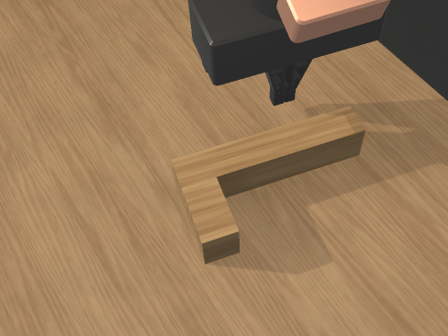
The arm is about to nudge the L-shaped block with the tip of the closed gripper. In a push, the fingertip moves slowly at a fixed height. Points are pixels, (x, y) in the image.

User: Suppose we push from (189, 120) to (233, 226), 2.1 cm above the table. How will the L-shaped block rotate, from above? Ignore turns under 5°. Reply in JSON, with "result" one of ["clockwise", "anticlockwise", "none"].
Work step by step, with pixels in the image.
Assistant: In the image, it goes mostly down.
The center of mass is at (255, 171).
The push's line passes left of the center of mass.
Pushing down, left of the center of mass, turns it counterclockwise.
Answer: {"result": "anticlockwise"}
